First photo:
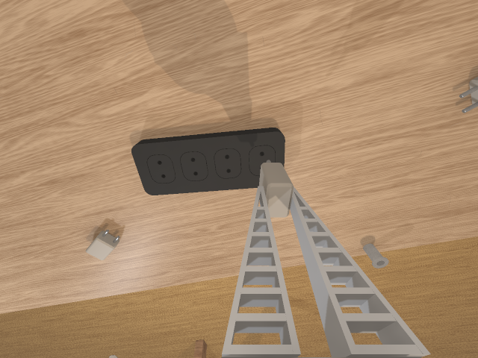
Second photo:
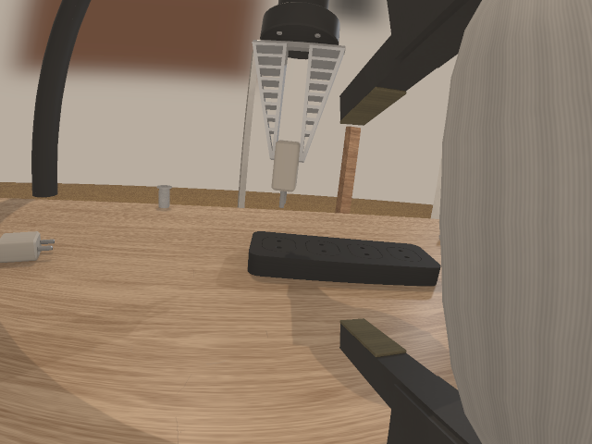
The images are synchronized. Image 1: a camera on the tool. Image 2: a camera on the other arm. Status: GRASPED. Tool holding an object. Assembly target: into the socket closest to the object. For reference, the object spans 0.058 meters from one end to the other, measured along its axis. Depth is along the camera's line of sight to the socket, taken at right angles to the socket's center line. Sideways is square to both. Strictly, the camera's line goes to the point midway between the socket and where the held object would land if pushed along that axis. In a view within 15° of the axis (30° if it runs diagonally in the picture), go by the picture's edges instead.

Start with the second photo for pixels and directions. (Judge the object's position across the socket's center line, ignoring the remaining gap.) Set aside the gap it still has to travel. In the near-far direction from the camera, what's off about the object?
It's too near the camera.
